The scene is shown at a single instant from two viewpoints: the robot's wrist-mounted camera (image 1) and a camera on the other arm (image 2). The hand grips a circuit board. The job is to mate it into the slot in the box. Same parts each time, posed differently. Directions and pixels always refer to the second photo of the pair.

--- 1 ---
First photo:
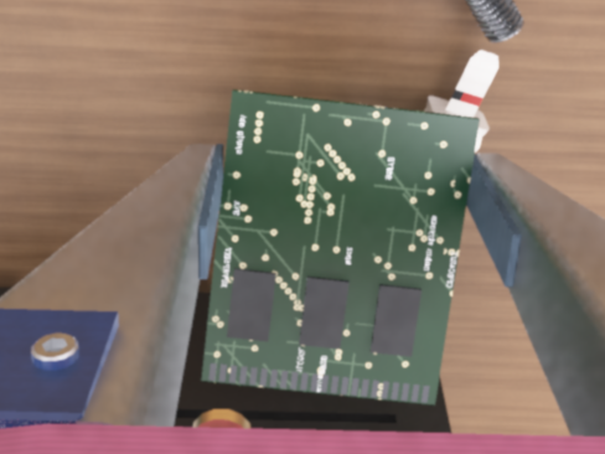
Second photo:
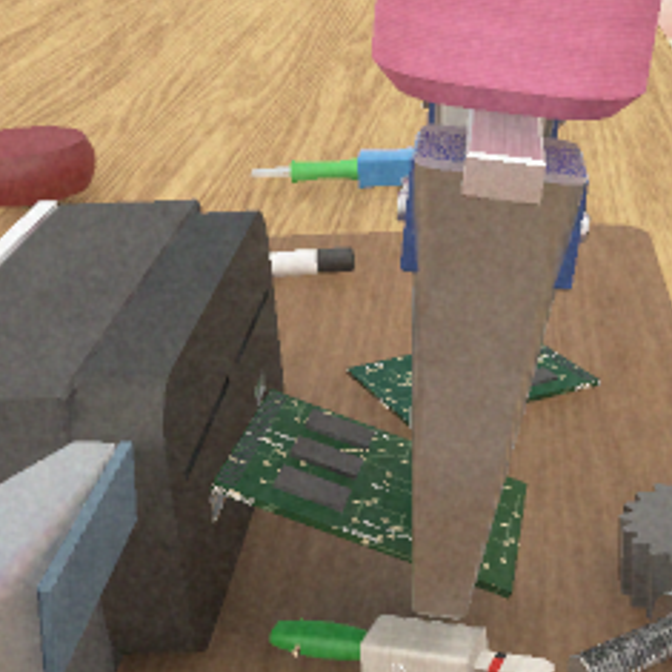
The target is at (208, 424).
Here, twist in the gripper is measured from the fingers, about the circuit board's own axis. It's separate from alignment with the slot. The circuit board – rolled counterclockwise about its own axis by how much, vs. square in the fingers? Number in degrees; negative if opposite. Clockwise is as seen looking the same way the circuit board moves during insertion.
0
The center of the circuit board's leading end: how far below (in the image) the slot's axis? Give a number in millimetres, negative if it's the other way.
2.4
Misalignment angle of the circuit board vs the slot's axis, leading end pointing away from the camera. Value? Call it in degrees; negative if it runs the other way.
-5
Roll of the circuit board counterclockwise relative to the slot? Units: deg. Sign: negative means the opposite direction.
-1

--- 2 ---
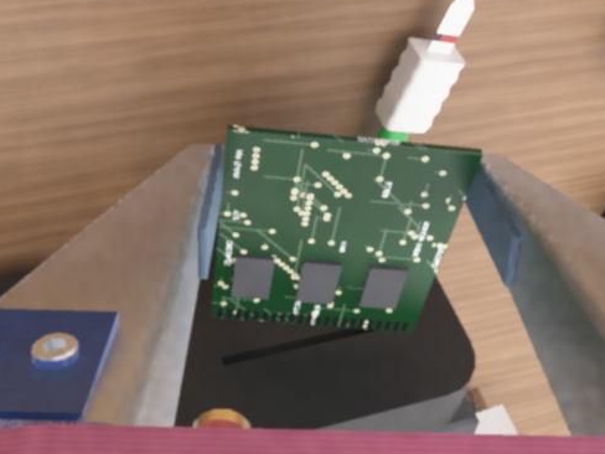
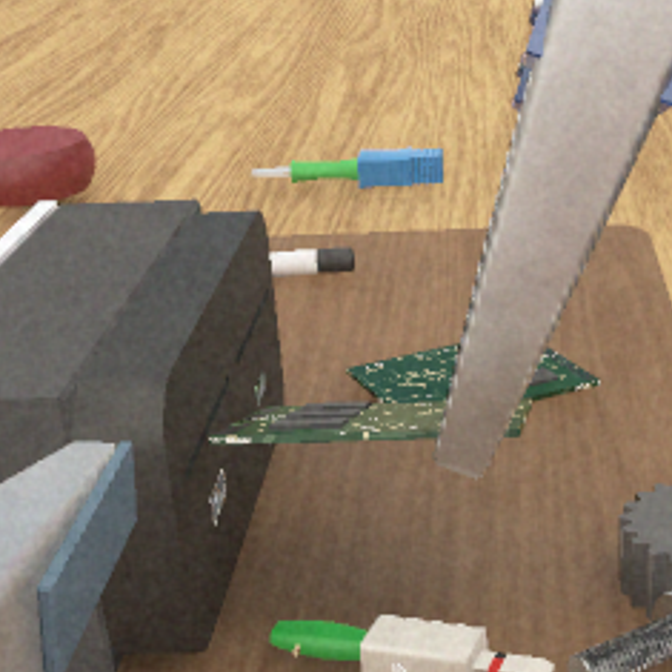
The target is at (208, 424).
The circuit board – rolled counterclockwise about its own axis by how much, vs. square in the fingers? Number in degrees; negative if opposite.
0
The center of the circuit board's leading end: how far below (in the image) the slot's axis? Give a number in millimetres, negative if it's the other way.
0.1
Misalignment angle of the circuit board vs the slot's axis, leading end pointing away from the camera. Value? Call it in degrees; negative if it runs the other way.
3
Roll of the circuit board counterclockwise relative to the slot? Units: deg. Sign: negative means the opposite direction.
-17

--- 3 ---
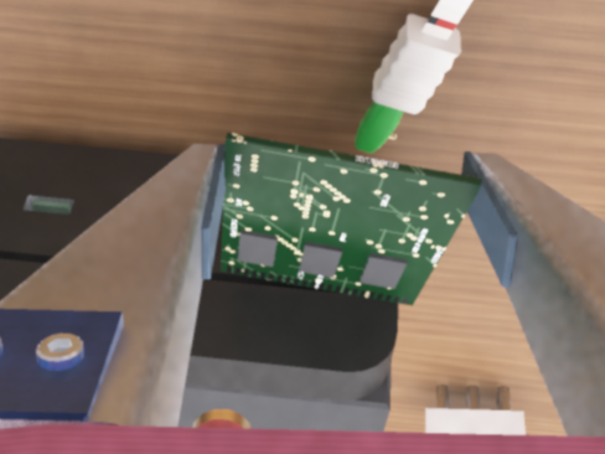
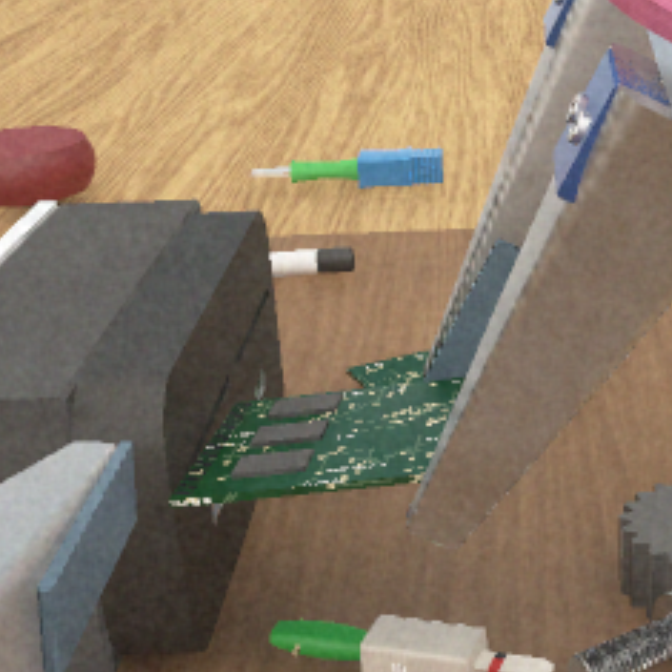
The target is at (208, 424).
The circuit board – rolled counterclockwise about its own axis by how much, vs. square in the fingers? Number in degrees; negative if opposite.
-8
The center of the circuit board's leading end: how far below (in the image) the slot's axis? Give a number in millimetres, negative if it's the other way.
5.2
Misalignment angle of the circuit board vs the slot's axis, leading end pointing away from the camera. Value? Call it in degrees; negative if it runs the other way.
7
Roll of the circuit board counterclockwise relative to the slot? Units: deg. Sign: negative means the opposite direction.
-3

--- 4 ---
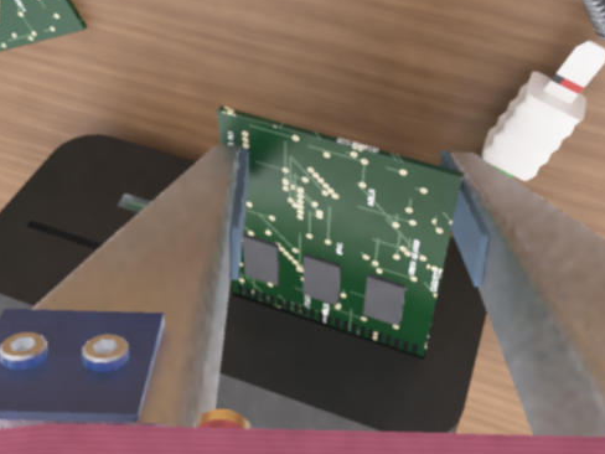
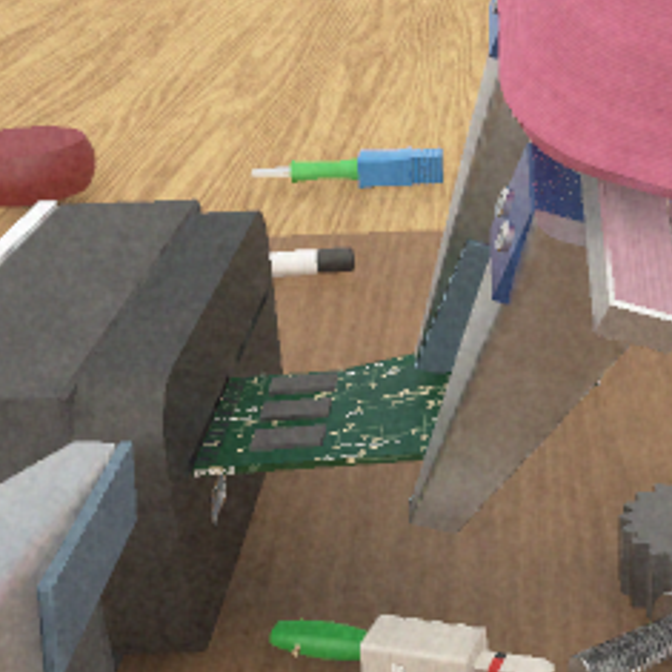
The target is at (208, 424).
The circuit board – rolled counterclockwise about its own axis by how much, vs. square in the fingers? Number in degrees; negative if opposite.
-22
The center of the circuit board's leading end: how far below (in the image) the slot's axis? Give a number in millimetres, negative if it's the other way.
-0.1
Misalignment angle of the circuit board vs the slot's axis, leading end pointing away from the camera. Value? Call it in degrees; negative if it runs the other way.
-1
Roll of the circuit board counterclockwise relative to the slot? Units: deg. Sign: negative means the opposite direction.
-2
